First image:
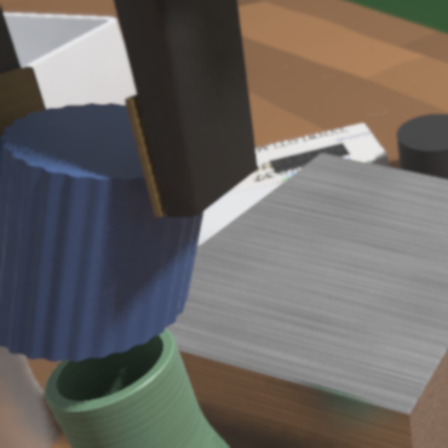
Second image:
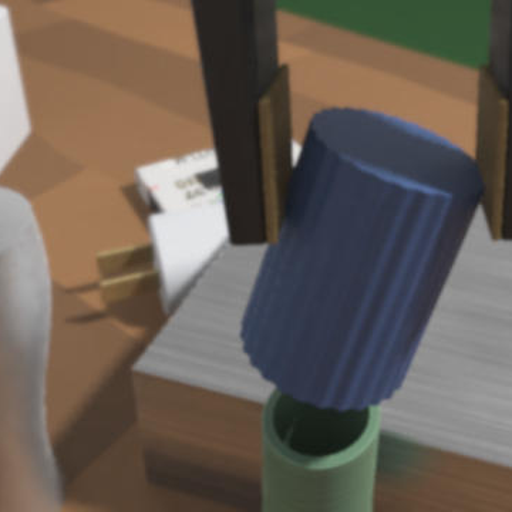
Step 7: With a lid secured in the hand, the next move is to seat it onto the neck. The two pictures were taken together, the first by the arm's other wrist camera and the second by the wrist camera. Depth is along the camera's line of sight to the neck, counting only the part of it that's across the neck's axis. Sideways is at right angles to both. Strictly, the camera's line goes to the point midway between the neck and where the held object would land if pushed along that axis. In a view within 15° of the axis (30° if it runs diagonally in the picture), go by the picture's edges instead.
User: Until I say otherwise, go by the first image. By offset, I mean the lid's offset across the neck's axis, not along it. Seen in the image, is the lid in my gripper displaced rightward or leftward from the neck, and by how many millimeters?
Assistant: Rightward, 0.9 mm
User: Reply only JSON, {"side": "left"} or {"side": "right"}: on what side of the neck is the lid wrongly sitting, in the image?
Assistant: {"side": "right"}
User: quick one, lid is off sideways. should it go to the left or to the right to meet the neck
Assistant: to the left
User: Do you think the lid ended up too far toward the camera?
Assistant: No
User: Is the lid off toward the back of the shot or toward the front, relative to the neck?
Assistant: Toward the back
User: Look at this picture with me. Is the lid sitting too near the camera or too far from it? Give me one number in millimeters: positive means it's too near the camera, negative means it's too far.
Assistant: -0.8 mm
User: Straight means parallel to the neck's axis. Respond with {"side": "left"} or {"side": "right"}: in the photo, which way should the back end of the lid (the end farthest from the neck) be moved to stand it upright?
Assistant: {"side": "left"}
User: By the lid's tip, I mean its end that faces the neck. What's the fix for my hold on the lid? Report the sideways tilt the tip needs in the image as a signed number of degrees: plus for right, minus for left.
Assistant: 18°
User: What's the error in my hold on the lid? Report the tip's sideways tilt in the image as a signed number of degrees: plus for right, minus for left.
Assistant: -18°
